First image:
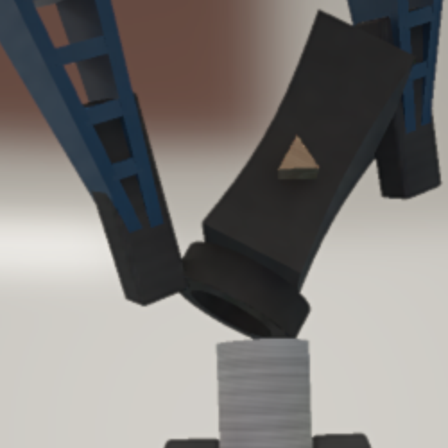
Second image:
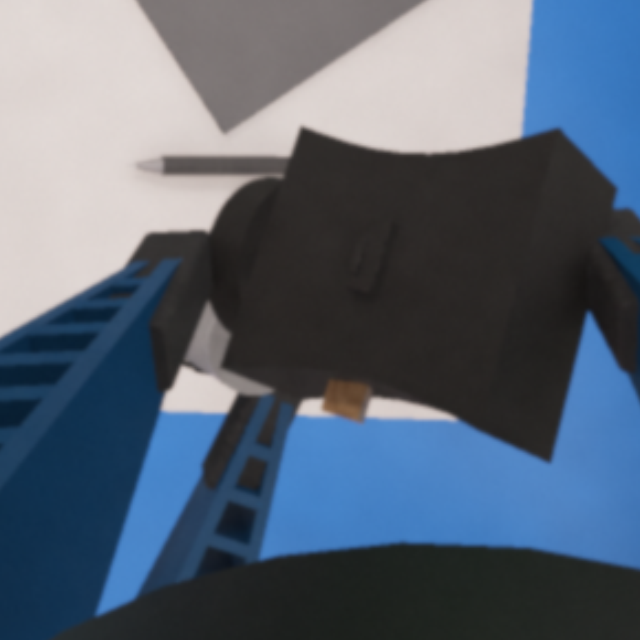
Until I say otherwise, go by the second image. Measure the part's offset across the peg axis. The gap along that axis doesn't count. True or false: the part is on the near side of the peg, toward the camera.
True
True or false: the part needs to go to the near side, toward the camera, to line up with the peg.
False
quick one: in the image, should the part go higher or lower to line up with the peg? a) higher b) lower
b
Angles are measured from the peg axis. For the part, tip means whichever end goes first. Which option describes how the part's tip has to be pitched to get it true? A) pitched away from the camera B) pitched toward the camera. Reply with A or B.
A
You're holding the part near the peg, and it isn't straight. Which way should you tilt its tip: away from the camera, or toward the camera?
away
